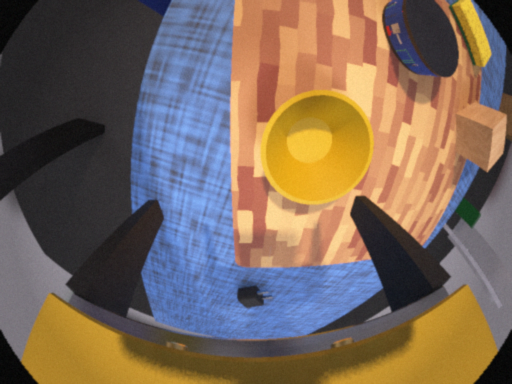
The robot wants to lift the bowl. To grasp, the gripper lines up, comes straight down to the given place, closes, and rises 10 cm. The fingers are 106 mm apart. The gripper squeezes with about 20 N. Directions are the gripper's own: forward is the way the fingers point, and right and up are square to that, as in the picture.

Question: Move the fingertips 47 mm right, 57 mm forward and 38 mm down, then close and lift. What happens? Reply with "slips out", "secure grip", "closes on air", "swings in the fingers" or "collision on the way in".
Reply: closes on air

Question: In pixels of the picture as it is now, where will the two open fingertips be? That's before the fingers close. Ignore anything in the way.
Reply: [249, 204] and [357, 201]
